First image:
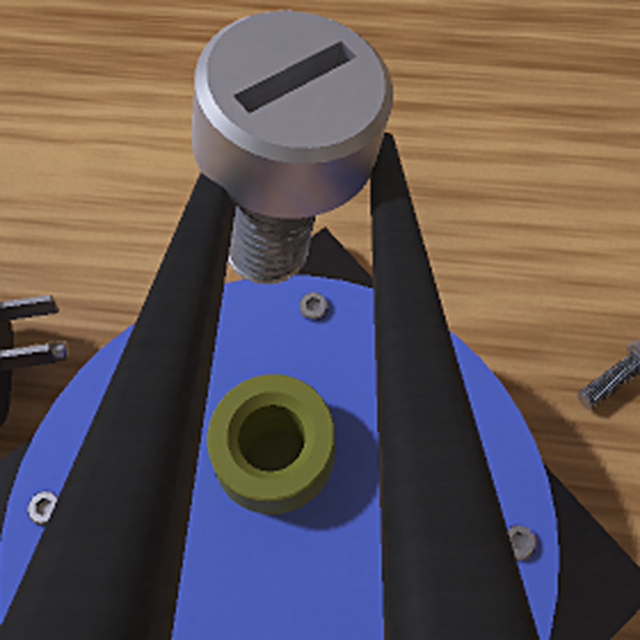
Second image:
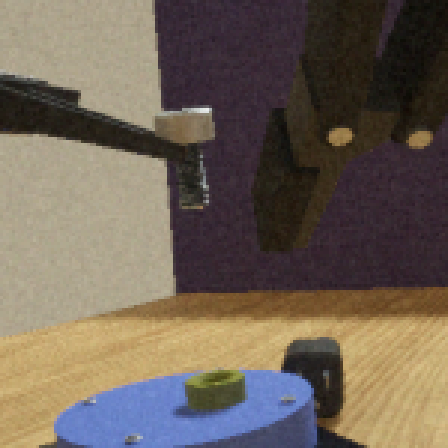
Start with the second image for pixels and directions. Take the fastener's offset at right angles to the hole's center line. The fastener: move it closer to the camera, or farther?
Farther
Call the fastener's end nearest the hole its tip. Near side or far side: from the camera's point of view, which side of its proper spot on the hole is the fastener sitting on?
Near side
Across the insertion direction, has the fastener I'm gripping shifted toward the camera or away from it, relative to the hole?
It has shifted toward the camera.
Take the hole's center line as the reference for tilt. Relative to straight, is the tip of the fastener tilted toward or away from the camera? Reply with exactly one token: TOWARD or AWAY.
AWAY
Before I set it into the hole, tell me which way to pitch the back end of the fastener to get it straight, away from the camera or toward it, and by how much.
Away from the camera by 10°
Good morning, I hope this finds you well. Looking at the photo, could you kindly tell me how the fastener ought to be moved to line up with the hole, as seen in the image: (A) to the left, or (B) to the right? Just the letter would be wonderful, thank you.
A
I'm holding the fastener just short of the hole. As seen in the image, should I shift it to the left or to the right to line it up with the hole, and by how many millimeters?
To the left, 2 mm
